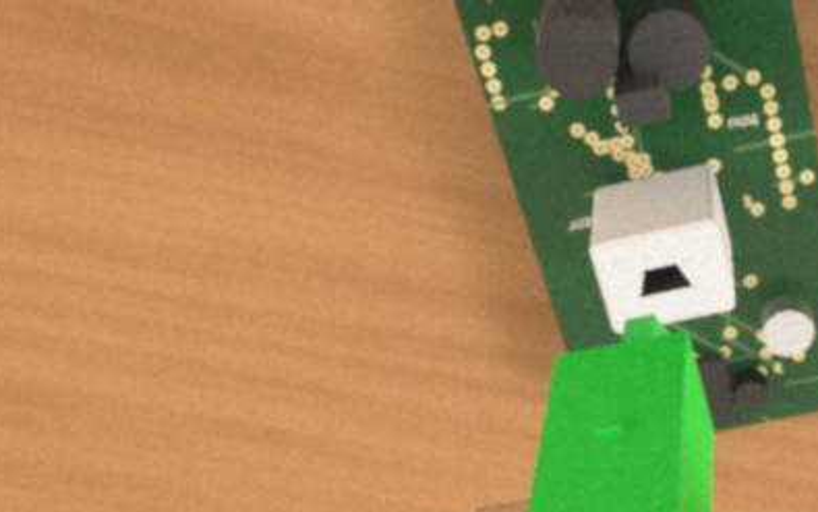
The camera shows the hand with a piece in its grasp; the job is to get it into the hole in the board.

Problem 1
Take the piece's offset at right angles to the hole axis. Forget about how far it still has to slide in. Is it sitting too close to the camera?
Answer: No
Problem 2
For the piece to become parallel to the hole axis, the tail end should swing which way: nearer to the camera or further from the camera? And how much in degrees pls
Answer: 0°
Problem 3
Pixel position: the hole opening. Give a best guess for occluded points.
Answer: (663, 279)
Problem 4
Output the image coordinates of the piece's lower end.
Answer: (642, 326)
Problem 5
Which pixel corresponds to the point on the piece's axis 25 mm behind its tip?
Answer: (627, 476)
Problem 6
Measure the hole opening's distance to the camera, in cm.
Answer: 15.1 cm
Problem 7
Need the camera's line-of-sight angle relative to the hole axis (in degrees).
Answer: 28°
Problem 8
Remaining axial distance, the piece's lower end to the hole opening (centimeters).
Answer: 0.73 cm
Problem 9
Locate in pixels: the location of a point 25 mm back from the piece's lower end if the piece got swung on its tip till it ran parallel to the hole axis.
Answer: (639, 478)
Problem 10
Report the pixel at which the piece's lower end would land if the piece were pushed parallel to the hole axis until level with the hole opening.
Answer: (643, 289)
